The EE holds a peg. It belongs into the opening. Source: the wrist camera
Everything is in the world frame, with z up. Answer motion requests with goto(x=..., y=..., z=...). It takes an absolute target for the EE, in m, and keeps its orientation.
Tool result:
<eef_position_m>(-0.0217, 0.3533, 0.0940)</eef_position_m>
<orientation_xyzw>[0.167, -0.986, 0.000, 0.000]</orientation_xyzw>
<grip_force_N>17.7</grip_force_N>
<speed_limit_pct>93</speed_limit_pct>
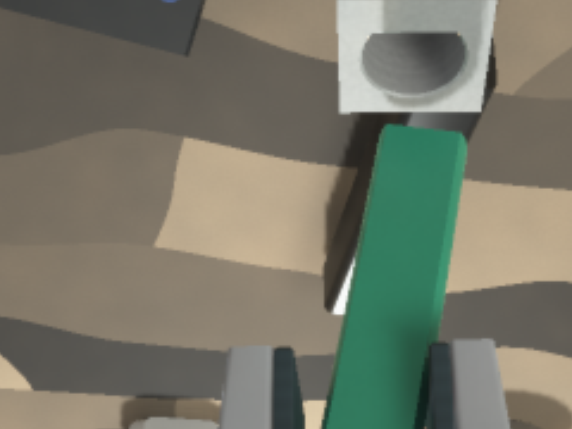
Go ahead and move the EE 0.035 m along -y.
goto(x=-0.0217, y=0.3183, z=0.0940)
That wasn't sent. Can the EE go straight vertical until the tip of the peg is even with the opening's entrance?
goto(x=-0.0217, y=0.3533, z=0.0901)
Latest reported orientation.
[0.167, -0.986, 0.000, 0.000]
